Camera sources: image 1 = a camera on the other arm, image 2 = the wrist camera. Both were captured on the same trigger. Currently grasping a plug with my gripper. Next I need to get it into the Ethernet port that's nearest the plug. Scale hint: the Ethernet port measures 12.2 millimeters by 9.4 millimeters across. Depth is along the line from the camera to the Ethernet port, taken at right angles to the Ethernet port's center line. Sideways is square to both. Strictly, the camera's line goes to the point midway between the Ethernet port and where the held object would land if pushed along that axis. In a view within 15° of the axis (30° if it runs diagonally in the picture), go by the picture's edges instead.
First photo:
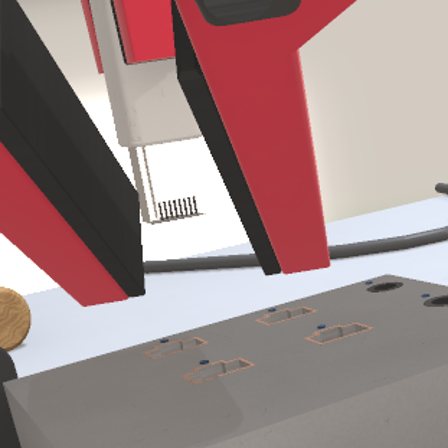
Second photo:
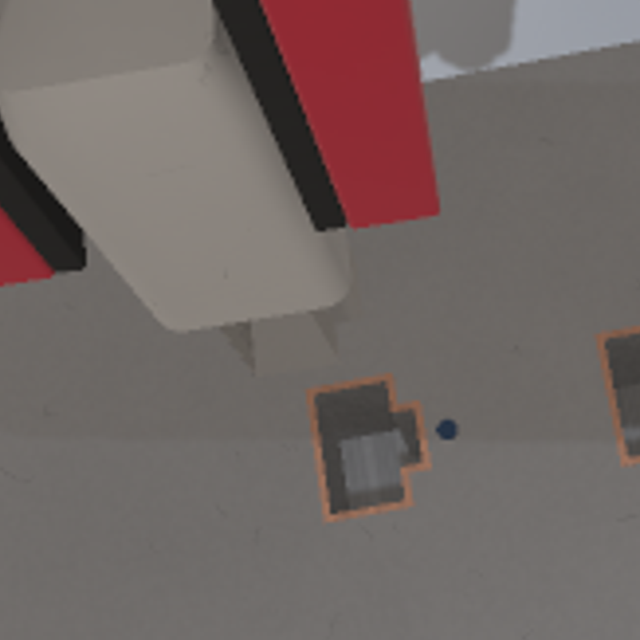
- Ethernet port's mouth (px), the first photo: [218, 370]
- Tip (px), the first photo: [175, 218]
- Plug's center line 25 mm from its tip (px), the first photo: [150, 89]
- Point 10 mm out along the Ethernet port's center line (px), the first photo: [208, 325]
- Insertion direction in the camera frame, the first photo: [0.16, 0.95, 0.28]
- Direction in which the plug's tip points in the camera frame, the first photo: [0.13, 0.95, 0.28]
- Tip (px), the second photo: [291, 301]
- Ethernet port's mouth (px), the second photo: [358, 447]
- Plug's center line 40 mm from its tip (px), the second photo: [148, 64]
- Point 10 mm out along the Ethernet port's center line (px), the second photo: [341, 414]
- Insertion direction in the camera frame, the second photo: [0.06, 0.34, 0.94]
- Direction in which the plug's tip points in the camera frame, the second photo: [0.07, 0.31, 0.95]
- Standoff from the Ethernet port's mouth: 33 mm
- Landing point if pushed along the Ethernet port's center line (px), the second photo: [357, 428]
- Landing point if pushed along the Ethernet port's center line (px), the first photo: [209, 372]
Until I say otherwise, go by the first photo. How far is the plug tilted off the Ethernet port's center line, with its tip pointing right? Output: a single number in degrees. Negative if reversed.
-2
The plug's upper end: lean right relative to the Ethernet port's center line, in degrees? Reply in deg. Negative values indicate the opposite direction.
2
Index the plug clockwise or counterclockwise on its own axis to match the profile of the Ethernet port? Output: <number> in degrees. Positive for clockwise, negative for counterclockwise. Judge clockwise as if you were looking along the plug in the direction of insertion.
-2
